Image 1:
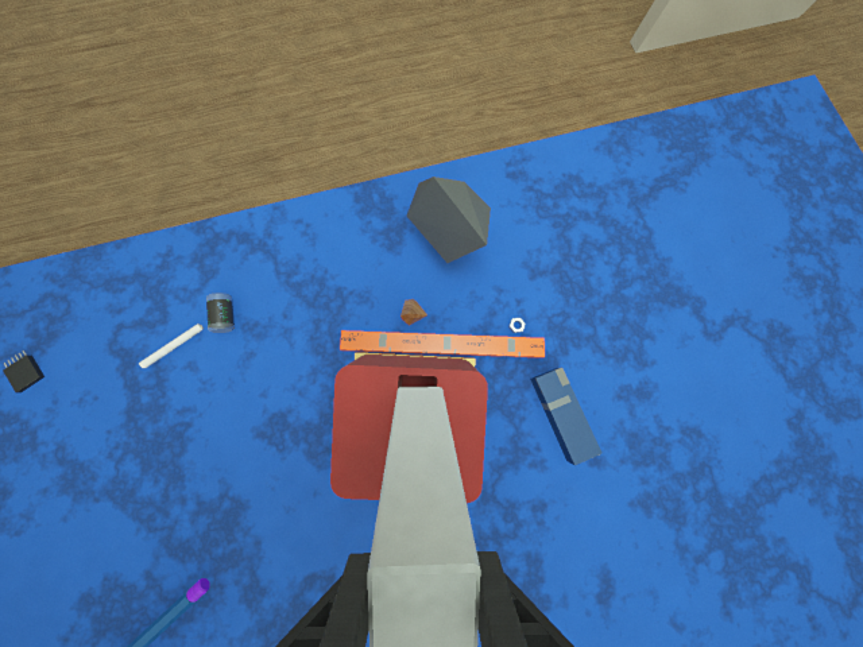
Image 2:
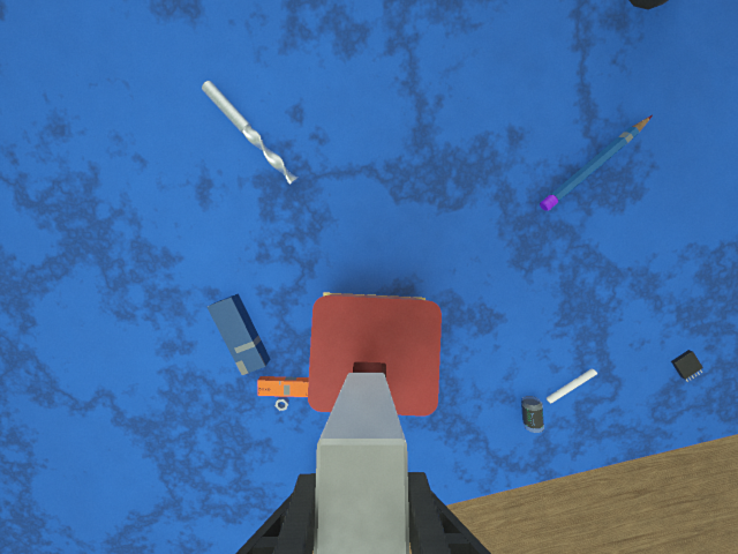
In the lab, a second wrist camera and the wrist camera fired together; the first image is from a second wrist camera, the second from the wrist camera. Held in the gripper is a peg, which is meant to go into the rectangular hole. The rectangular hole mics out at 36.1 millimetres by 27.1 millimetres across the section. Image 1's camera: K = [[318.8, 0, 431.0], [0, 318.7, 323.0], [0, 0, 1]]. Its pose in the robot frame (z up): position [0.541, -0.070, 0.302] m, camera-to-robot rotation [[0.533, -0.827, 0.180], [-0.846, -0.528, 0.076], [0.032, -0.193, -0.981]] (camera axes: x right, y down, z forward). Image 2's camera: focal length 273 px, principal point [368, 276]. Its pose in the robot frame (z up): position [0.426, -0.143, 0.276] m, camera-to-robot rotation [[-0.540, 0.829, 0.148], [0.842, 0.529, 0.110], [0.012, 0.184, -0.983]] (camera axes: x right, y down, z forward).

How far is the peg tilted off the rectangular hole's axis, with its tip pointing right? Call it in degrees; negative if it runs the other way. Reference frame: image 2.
0.9
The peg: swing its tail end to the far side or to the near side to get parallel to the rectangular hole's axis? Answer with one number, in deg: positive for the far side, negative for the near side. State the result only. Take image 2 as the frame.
8.2
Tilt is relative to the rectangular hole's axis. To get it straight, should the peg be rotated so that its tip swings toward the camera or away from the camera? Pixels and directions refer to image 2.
Toward the camera
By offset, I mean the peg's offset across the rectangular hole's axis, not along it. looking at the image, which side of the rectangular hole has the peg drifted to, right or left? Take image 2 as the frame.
left
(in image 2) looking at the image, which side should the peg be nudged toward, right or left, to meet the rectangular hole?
right
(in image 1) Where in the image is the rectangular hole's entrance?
[416, 401]
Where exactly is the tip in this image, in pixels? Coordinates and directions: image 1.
[420, 414]
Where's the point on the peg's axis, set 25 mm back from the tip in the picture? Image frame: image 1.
[420, 436]
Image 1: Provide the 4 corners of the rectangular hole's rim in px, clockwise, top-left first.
[398, 374], [437, 376], [434, 428], [395, 426]
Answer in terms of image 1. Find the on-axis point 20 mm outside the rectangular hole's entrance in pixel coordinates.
[415, 410]
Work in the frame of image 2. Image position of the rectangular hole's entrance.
[368, 384]
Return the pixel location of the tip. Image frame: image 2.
[366, 399]
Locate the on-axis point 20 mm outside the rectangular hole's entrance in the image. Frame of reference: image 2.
[369, 394]
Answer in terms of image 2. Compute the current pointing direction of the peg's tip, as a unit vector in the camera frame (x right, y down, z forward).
[0.00, 0.18, 0.98]
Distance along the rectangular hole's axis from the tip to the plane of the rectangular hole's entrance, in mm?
Unclear at this size: about 14 to 38 mm. A closer look would help.
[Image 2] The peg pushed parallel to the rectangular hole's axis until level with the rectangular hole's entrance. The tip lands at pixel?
[365, 384]
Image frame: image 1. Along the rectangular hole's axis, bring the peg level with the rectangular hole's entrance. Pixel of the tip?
[420, 401]
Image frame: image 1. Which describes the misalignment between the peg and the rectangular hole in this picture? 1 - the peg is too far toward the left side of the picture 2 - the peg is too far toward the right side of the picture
2
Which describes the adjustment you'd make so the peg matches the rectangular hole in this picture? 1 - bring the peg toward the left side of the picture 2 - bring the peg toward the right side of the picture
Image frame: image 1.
1
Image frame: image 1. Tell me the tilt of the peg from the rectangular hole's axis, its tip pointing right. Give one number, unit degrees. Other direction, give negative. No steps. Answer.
-1.9
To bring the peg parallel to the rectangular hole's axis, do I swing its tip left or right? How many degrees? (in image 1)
right, 1.9 degrees
